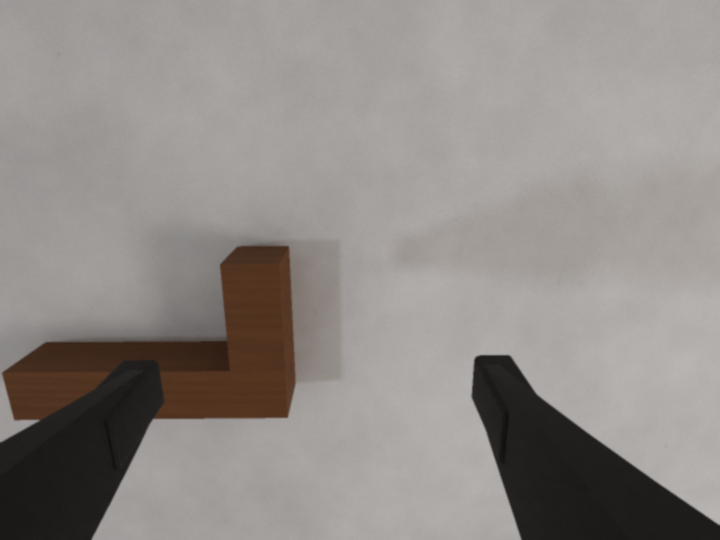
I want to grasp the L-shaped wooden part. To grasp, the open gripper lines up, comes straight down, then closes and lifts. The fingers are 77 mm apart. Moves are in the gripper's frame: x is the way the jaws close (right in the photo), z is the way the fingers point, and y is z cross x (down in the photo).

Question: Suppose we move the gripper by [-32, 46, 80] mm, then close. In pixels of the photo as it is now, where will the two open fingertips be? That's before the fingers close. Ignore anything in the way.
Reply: [175, 379] and [349, 376]

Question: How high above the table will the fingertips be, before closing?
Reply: 10 mm

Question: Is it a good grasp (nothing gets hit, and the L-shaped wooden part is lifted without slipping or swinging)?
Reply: No.
